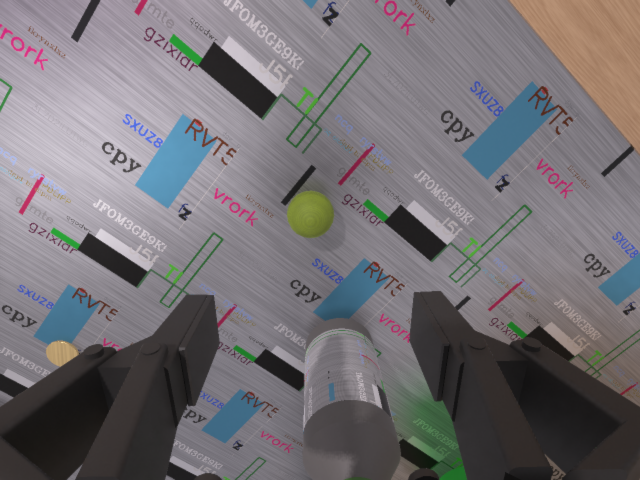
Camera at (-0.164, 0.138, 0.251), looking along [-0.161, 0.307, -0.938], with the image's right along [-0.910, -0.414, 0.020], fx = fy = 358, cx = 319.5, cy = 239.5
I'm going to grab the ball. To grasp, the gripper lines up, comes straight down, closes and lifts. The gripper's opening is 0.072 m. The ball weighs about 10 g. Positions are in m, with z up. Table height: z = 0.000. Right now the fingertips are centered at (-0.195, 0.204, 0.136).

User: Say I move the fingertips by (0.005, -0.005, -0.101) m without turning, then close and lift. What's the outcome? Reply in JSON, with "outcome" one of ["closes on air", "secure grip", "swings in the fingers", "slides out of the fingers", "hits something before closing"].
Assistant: {"outcome": "closes on air"}

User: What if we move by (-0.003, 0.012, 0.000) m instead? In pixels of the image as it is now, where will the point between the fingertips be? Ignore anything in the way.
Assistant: (308, 344)

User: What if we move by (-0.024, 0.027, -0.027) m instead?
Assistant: (337, 349)

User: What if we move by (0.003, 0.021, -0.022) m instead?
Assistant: (289, 325)

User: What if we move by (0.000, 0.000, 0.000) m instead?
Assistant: (314, 317)
